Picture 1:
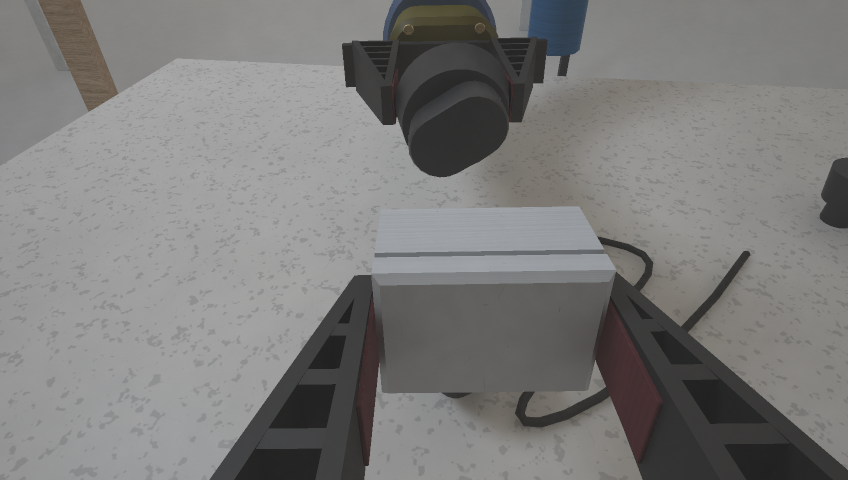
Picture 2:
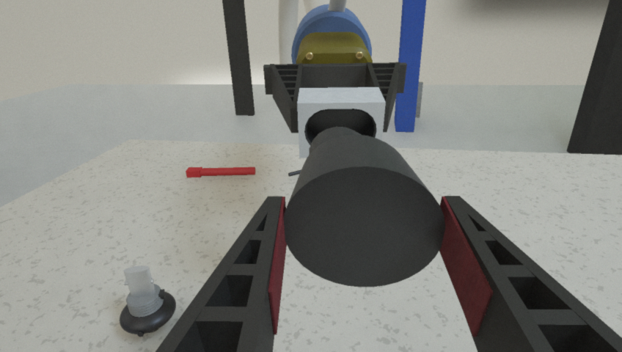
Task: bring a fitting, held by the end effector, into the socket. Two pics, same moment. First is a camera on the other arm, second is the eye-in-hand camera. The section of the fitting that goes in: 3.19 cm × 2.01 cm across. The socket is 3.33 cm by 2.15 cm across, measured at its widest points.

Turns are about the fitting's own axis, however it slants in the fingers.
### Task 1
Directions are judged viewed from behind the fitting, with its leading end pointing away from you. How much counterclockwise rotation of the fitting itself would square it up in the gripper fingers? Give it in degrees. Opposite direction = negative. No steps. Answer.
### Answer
31.3

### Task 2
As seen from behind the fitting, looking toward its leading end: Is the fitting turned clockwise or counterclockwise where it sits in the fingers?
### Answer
Clockwise

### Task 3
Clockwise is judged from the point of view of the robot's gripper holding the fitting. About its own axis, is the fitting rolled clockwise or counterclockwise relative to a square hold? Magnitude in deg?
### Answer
Clockwise, 31.3°
